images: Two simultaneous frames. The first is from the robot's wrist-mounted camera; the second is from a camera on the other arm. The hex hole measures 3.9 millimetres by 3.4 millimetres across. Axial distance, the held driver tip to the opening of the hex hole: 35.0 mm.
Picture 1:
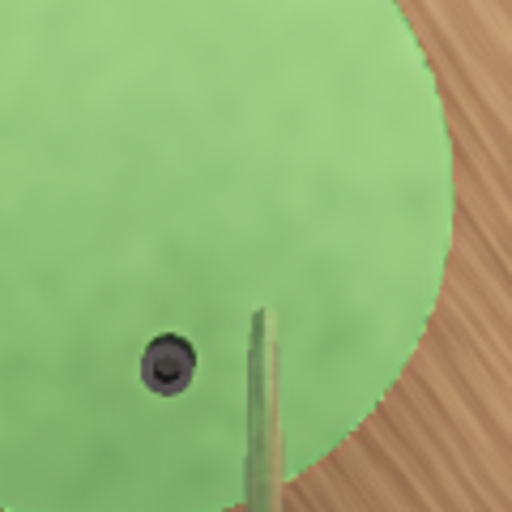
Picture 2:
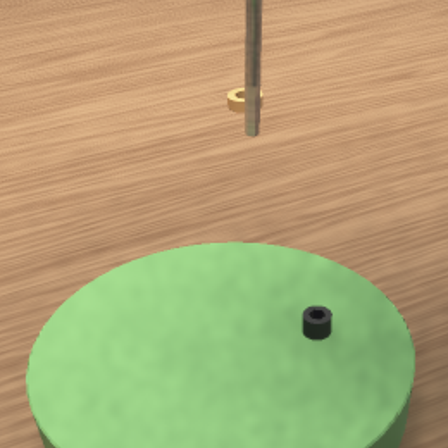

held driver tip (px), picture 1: (264, 320)
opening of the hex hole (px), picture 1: (166, 370)
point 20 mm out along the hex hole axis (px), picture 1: (151, 420)
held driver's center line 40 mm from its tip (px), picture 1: (264, 467)
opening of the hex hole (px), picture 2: (317, 314)
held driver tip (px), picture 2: (251, 134)
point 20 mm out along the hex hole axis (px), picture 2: (320, 236)
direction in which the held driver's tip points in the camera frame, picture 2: [-0.02, 0.72, 0.69]
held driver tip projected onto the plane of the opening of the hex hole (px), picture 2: (257, 276)
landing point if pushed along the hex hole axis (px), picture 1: (273, 245)
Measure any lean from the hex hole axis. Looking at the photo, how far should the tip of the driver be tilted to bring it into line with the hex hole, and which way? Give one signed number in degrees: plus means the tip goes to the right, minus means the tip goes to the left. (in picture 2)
3°
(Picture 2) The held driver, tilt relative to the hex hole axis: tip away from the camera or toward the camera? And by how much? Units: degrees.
toward, 2 deg
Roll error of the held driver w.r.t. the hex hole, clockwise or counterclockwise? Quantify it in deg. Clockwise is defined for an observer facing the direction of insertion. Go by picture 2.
Can't tell exactly from this view: somewhere between 29 deg clockwise and 10 deg counterclockwise. A closer look or another angle would help.
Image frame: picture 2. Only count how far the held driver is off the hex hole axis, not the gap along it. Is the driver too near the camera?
No
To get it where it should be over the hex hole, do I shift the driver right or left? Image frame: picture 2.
right
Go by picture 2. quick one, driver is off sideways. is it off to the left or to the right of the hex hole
to the left
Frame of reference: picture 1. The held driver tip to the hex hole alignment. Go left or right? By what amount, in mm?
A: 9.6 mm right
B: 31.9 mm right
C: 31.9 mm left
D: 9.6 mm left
D
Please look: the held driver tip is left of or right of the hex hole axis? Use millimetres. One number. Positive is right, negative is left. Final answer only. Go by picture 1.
9.6
